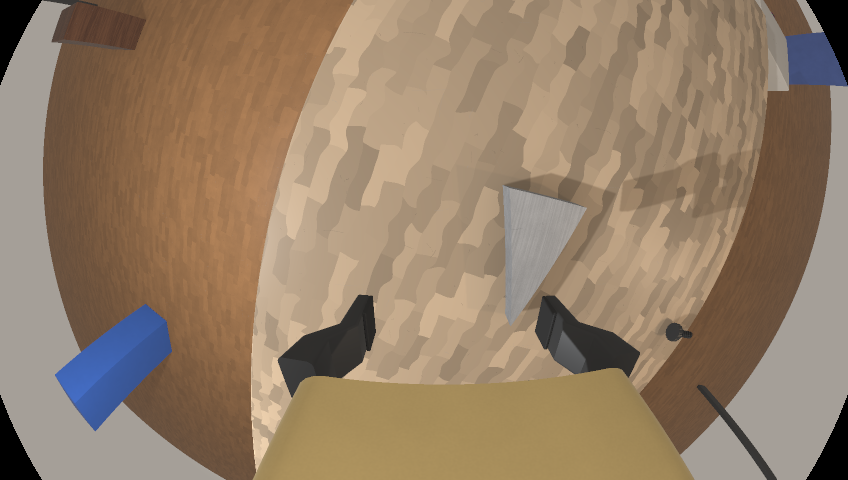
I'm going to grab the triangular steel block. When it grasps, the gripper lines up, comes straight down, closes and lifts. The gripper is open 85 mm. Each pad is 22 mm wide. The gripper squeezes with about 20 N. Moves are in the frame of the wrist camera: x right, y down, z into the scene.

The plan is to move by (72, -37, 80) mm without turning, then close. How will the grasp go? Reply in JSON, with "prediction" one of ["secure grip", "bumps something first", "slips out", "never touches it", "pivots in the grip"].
{"prediction": "secure grip"}

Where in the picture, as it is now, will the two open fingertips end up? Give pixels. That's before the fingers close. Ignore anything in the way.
(483, 240) and (578, 241)

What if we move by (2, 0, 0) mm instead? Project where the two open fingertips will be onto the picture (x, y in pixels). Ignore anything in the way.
(378, 314) and (541, 314)

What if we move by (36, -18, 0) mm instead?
(446, 279) and (596, 277)
